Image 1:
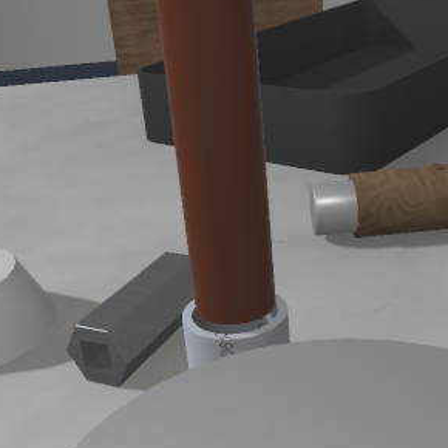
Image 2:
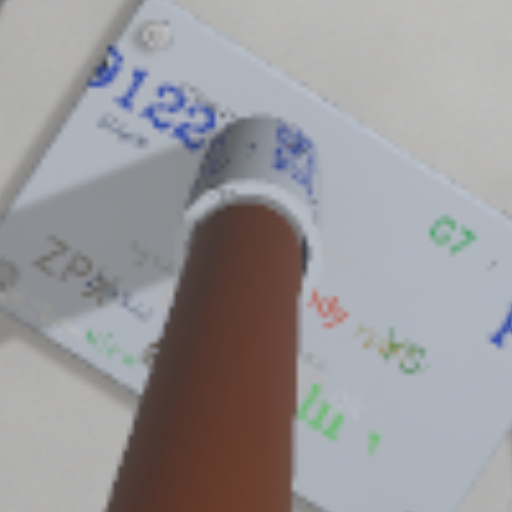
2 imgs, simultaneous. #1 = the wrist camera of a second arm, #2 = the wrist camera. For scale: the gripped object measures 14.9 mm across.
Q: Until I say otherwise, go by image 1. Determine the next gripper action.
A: It's lined up and straight, so slide it straight in.
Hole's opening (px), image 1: [234, 311]
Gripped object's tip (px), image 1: [235, 304]
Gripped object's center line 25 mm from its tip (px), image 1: [222, 175]
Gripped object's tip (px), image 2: [245, 258]
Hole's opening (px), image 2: [247, 254]
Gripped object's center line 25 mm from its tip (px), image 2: [235, 311]
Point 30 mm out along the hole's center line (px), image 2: [237, 318]
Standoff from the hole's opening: 0.0016 m
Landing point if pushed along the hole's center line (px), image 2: [245, 255]
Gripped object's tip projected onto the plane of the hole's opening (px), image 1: [236, 311]
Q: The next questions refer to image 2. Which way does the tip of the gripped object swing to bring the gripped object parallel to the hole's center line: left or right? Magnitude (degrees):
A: 0.1 degrees left
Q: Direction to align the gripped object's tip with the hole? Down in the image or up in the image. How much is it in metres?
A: 0.0001 m up
